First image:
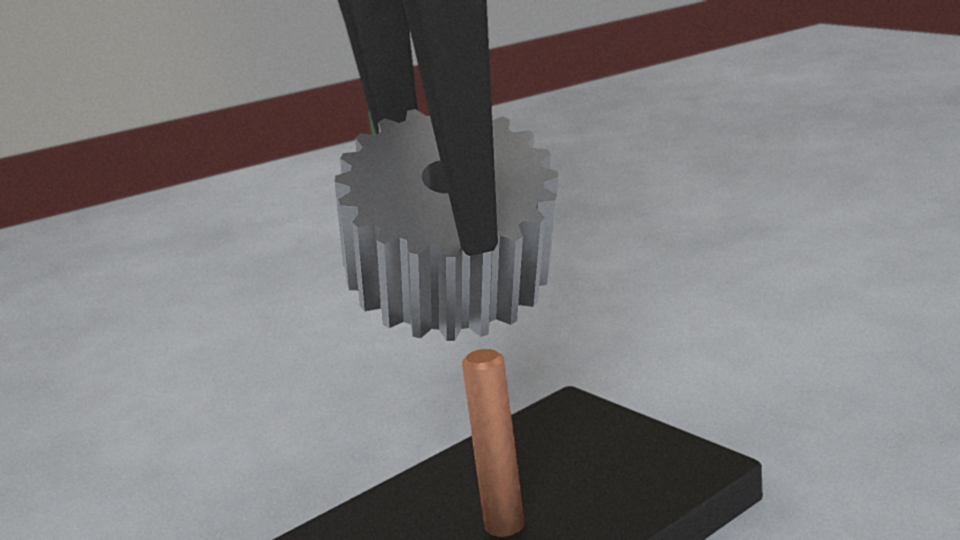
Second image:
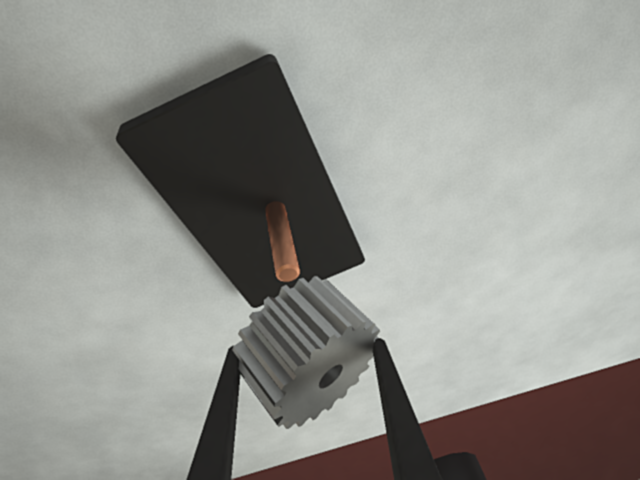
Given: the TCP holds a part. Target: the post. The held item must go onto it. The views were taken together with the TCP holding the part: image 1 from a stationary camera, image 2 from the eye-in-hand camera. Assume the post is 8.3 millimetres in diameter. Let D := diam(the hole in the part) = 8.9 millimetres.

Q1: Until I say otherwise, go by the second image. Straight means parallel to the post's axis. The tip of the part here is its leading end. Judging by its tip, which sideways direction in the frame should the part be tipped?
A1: Right
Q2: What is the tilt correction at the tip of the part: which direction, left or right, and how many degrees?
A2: Right, 27°
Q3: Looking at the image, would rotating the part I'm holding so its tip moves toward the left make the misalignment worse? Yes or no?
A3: Yes
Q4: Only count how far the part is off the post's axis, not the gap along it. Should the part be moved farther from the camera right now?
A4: No
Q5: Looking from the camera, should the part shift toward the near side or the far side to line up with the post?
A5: Near side
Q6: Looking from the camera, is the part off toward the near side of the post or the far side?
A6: Far side
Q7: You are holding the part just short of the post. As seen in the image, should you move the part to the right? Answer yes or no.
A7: Yes
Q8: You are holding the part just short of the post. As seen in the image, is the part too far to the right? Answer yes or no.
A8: No
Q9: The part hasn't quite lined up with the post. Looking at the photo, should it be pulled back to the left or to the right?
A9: It should be pulled back to the right.
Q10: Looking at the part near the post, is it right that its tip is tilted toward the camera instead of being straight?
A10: Yes
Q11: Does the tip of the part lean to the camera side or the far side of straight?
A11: It leans to the camera side, by 4°.
